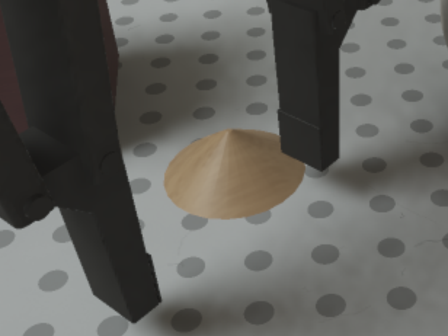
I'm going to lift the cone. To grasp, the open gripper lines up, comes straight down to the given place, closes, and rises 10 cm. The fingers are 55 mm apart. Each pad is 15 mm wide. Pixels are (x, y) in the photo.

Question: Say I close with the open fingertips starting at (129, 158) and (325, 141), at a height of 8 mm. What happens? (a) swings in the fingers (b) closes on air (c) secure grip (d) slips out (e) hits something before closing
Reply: d
